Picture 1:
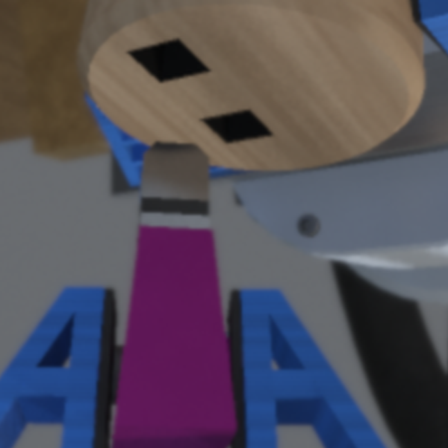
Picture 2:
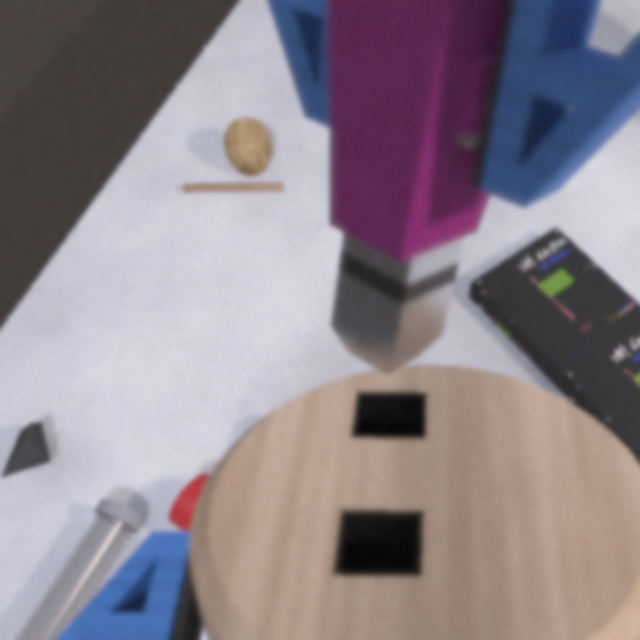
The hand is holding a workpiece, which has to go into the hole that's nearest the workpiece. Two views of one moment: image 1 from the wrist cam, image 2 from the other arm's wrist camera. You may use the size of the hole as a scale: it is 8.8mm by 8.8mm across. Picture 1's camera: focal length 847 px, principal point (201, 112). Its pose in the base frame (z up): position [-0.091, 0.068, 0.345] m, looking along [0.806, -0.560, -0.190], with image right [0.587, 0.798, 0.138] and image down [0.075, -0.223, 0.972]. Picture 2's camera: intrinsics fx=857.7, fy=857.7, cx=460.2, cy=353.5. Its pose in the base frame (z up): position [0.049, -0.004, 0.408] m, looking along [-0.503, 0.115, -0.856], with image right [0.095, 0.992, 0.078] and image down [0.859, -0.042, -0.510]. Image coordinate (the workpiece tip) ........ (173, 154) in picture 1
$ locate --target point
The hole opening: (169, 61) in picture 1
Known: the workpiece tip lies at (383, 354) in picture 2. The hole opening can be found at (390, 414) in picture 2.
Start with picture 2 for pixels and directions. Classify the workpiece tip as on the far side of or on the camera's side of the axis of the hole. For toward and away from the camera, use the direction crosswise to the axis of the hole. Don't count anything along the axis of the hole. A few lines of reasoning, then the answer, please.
Picture 2: leading end at (383, 354), hole at (390, 414)
Picture 1: leading end at (173, 154), hole at (169, 61)
Let g be the gap along the axis, d the offset away from picture 2's camera, and s the offset to the right in picture 2
s ≈ -0.7 mm
In picture 2 it looks 6.5 mm out along the axis: 0.76 g + 0.65 d = 6.5
In picture 1 it looks 12.4 mm out along the axis: 0.84 g - 0.41 d - 0.35 s = 12.4
Solving: g = 12.3 mm, d = -4.4 mm
Answer: camera's side

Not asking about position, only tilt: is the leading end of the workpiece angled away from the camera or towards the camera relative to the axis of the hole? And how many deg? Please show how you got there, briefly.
If it were straight, the workpiece would be seen about 54° from end-on
It's seen about 58° from end-on
Its back end leans 58 - 54 = 4° away from the camera, so its leading end points towards the camera
Answer: towards, 4 degrees

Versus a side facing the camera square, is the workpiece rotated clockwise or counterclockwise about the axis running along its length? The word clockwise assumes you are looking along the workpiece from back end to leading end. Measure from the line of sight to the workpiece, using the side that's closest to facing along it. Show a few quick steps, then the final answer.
Across its leading end, its midline runs from (364, 343) to (402, 366)
Square to the camera, that would run from (358, 350) to (407, 359)
So it's rolled about 35° clockwise
Answer: clockwise

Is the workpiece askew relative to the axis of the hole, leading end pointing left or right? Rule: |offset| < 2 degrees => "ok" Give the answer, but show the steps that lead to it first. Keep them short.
Leading end at (383, 354)
30 mm back along its center line: (433, 78)
If it were straight, that would be at (376, 79)
The difference has a component of 57.0 px right
At about 11.26 px/mm, that's 57.0 / 11.26 = 5.1 mm
Its back end leans asin(5.1 / 30) = 10° that way, so its leading end points left
Answer: left
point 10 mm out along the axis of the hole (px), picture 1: (160, 123)
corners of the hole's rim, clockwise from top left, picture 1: (125, 51), (179, 38), (211, 71), (160, 83)
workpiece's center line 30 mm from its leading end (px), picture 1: (169, 367)
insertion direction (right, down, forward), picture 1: [0.10, -0.87, 0.49]
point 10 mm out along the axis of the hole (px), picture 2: (389, 347)
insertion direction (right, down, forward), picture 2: [-0.03, 0.81, 0.59]
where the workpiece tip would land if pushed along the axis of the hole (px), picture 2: (385, 439)
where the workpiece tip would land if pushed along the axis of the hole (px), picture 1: (183, 78)

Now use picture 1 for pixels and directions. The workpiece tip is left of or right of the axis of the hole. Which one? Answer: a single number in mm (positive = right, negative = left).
2.4

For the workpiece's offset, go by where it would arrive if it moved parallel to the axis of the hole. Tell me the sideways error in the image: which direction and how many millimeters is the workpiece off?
Right, 2.4 mm
